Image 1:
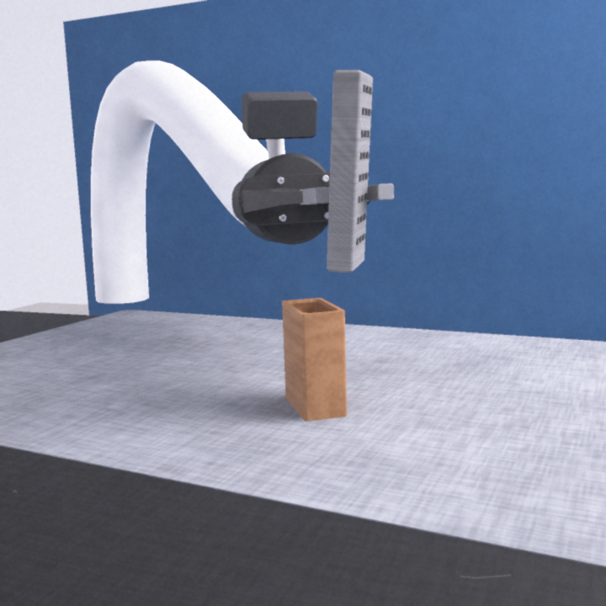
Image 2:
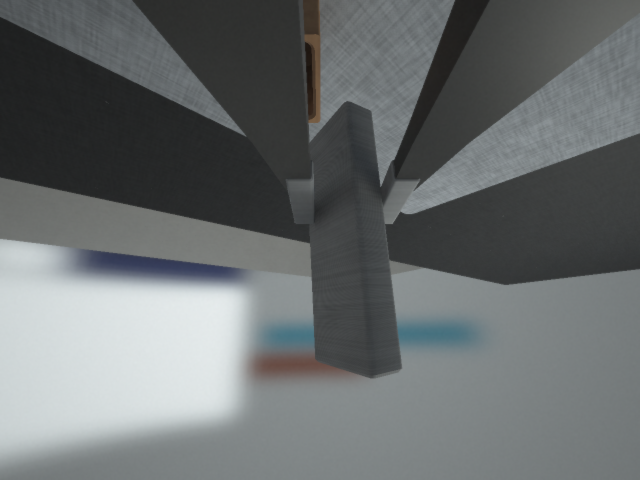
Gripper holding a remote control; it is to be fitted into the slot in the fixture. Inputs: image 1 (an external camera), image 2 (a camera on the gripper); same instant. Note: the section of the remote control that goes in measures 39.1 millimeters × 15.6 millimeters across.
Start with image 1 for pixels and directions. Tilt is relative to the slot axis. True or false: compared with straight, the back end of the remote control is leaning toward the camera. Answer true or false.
true
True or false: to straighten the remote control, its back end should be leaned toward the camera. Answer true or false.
false
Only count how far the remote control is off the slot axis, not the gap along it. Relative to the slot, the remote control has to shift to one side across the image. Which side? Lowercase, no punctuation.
left
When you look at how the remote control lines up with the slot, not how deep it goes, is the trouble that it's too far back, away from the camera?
Yes
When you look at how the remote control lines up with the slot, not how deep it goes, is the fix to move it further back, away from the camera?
No
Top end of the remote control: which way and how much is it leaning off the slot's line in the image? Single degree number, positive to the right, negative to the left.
3°
